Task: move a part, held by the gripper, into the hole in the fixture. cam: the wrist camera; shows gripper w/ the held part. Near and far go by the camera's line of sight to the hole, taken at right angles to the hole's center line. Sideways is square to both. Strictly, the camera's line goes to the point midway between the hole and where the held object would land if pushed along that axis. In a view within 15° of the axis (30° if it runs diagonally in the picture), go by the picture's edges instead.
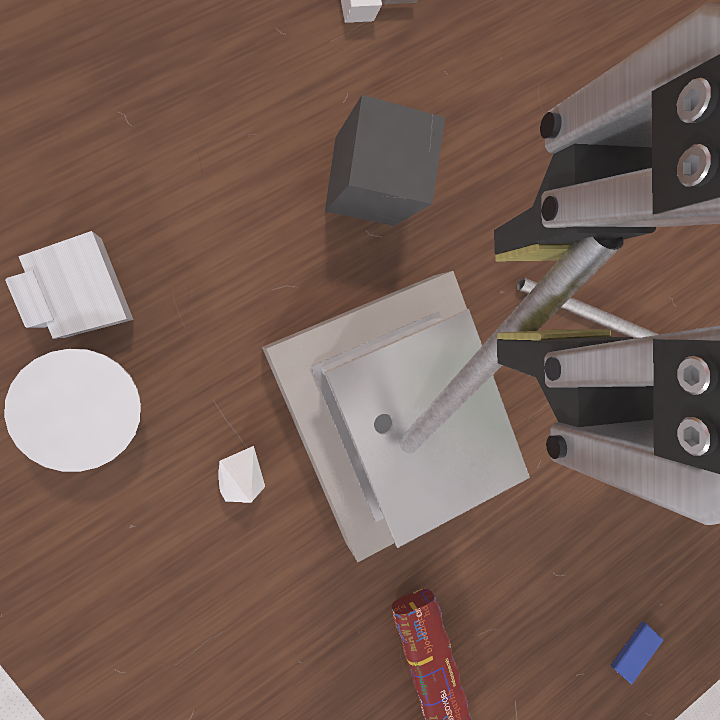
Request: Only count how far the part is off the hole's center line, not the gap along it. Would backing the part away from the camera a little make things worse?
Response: Yes
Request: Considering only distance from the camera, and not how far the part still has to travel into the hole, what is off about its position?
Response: It is too far from the camera
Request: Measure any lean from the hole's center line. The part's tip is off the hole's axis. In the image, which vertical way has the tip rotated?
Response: Down
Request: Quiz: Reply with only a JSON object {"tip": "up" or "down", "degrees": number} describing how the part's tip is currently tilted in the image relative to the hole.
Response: {"tip": "down", "degrees": 28}
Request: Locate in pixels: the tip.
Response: [408, 443]
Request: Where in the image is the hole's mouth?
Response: [384, 424]
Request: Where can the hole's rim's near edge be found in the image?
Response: [375, 419]
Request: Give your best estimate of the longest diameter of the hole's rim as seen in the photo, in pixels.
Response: 21 px
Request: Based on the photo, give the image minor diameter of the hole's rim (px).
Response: 20 px
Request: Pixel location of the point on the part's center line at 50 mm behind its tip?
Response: [464, 384]
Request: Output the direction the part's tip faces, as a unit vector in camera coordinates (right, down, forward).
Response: [-0.26, 0.48, 0.84]
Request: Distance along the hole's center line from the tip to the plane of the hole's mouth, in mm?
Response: 8 mm
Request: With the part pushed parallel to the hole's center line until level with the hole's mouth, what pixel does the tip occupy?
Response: [401, 439]
